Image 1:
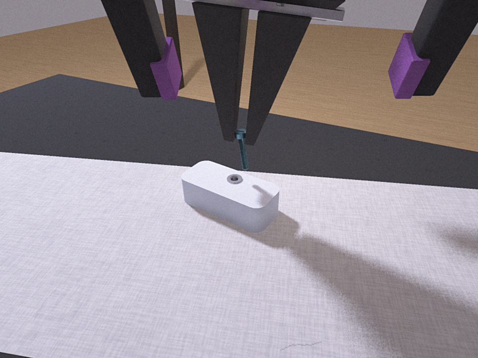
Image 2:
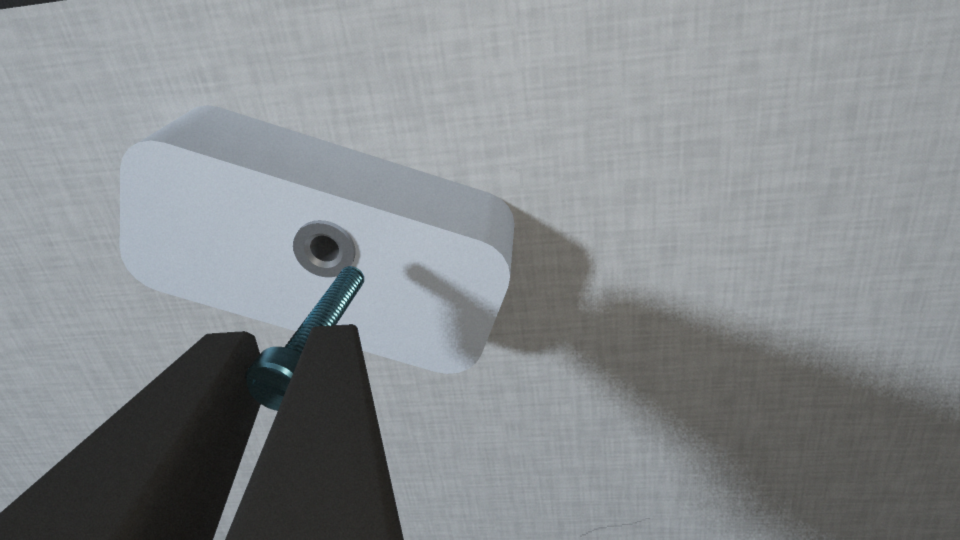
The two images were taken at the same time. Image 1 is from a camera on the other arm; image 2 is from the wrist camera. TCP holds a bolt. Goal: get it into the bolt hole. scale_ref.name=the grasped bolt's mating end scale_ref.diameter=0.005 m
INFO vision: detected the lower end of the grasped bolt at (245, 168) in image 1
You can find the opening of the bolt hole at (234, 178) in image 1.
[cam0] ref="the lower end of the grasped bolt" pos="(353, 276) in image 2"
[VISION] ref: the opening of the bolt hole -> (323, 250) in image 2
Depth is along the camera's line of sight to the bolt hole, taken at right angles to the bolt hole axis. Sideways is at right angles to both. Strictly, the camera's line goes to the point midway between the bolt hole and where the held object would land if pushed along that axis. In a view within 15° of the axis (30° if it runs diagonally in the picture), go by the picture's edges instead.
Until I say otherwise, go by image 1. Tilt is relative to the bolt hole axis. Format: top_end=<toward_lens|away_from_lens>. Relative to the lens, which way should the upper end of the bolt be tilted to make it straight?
top_end=toward_lens

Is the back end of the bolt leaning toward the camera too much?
No

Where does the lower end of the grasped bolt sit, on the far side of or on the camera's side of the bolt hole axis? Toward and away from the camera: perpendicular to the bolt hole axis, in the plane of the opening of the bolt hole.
Camera's side

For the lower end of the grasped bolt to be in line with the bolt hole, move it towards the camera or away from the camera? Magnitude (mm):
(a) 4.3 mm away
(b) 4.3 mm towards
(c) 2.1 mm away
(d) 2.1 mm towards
c

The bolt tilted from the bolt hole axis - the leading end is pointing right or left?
Right

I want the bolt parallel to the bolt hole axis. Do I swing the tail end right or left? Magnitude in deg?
6° right

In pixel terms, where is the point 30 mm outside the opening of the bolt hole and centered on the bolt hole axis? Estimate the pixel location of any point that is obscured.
(233, 146)

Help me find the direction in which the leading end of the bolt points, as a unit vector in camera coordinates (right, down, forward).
[0.12, 0.84, 0.53]

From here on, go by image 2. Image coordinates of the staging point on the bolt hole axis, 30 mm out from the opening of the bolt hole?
(270, 336)

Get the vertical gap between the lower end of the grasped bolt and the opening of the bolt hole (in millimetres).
10.8

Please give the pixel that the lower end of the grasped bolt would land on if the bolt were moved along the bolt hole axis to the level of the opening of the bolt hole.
(366, 249)

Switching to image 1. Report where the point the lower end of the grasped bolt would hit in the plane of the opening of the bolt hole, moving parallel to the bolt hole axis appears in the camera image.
(245, 179)
